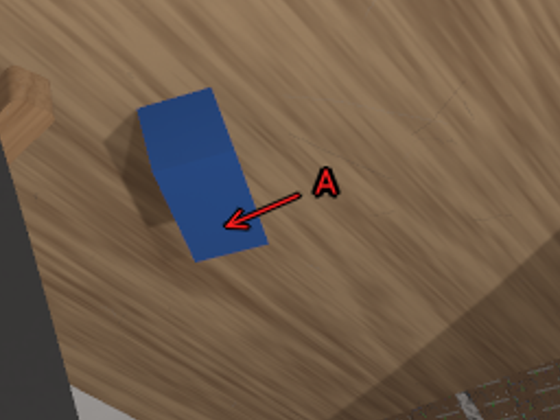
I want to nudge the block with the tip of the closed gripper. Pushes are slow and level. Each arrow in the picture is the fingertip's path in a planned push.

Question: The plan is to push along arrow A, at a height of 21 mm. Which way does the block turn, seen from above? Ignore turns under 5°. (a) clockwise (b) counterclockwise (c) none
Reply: a
